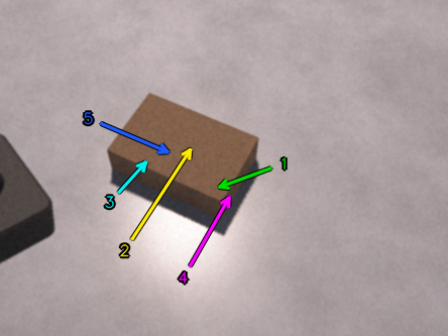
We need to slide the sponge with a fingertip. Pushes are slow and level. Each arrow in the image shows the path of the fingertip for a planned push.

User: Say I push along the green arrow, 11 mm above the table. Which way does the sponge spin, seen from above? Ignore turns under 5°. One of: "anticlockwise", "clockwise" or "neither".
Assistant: clockwise
